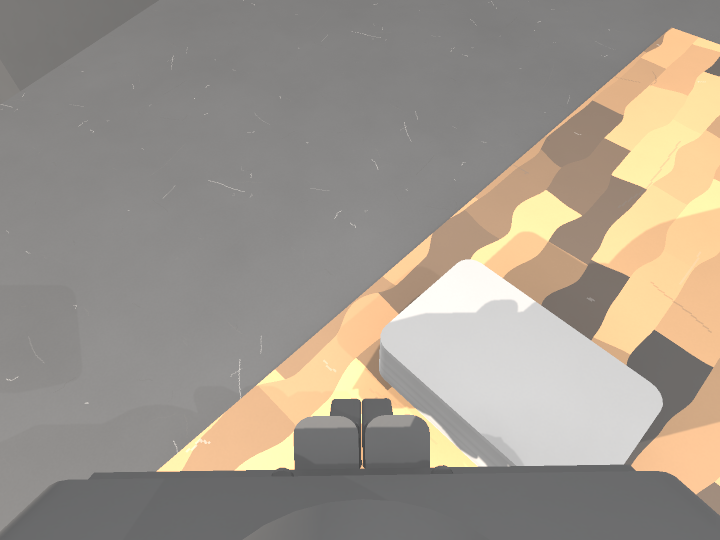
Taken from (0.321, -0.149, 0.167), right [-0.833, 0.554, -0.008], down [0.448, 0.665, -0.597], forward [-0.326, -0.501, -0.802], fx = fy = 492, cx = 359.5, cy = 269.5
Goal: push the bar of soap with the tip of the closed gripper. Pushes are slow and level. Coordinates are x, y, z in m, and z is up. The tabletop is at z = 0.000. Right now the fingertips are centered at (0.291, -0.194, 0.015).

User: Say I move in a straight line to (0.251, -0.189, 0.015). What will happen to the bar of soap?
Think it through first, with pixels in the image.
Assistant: The push goes from (361, 419) to (469, 366).
In the image, it goes mostly right.
The center of mass is at (506, 380). Projected to the push's height, it's at (509, 375).
The push's line passes above the center of mass.
Pushing right, above the center of mass, turns it clockwise.
Answer: It slides, and turns clockwise by about 15° (seen from above).

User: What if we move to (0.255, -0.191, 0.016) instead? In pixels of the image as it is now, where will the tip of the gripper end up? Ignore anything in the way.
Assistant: (457, 367)

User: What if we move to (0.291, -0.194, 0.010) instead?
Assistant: (361, 424)

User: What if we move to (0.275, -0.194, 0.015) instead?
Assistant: (402, 392)

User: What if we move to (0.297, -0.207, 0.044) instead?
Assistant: (316, 358)

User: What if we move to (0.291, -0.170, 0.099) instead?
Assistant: (450, 356)
